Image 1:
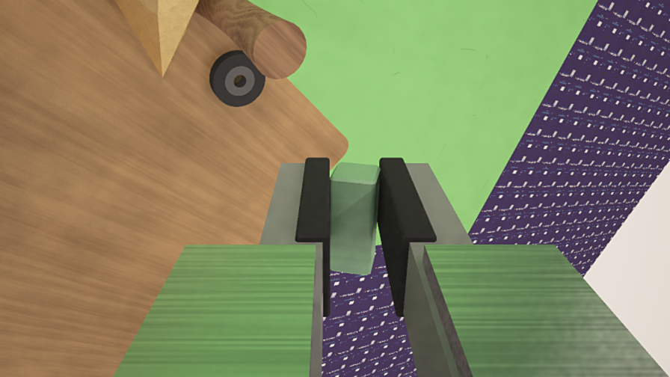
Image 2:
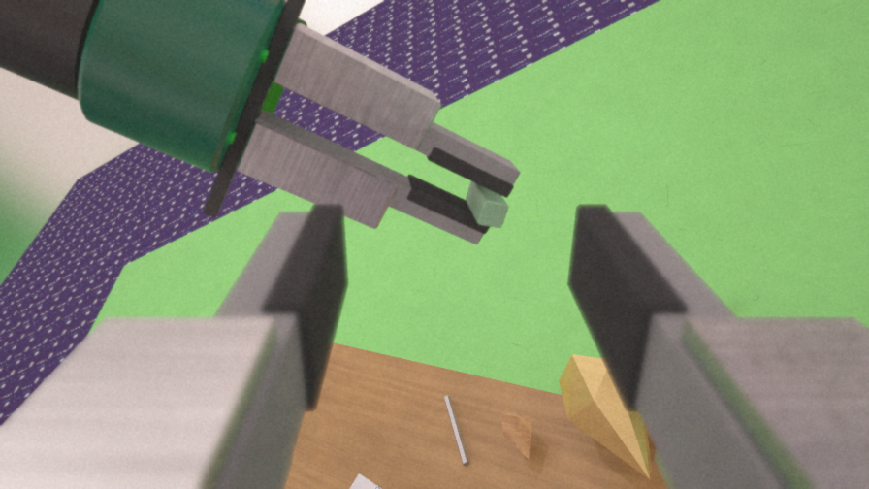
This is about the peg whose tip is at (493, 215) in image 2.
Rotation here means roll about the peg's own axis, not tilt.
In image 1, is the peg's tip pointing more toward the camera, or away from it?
Away
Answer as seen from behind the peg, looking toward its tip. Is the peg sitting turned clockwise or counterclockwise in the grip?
Clockwise
